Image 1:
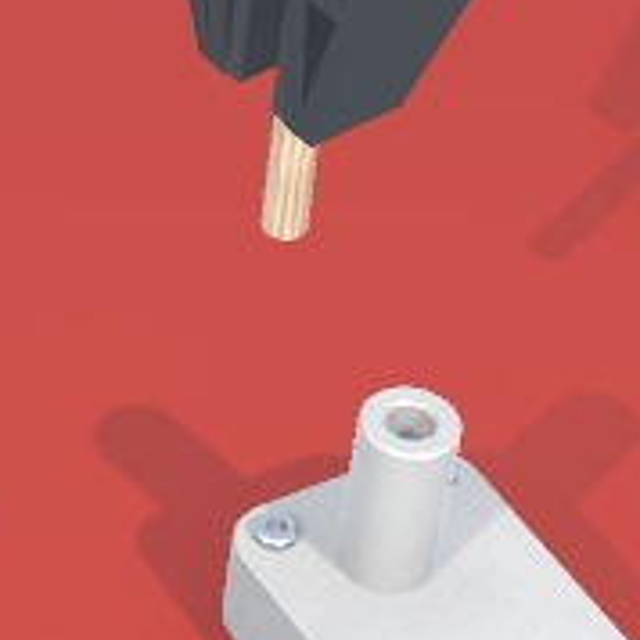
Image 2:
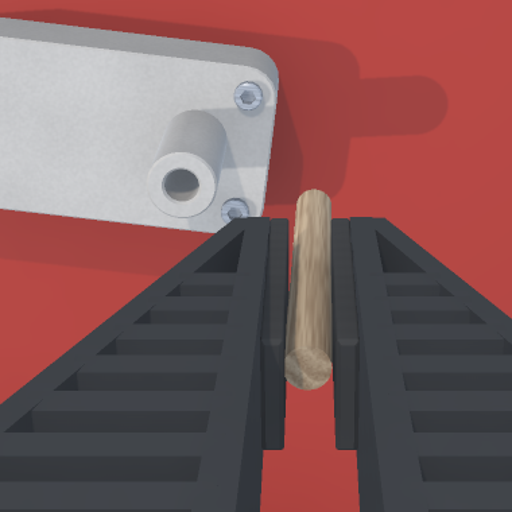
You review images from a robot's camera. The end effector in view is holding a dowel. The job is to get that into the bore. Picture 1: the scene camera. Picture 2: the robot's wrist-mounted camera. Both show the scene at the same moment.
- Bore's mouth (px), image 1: (410, 420)
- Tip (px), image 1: (284, 224)
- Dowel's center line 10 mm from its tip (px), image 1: (292, 162)
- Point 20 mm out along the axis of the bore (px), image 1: (433, 296)
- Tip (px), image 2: (314, 205)
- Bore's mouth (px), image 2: (181, 186)
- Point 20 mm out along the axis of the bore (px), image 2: (167, 235)
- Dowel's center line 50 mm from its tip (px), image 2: (307, 365)
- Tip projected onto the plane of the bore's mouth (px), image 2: (313, 170)
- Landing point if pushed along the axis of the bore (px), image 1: (270, 319)
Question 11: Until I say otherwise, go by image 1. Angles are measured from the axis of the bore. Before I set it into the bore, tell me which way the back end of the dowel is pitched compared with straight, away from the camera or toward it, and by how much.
Toward the camera by 2°
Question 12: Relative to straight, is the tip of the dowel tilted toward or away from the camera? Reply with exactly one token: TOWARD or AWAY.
AWAY
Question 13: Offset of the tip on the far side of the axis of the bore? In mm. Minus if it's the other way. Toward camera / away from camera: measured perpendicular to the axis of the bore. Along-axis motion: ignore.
+13
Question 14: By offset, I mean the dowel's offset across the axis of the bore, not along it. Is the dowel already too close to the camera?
No
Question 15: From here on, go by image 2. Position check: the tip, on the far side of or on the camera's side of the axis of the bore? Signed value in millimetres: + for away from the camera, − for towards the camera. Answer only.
-6
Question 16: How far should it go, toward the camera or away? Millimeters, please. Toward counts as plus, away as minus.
-6 mm
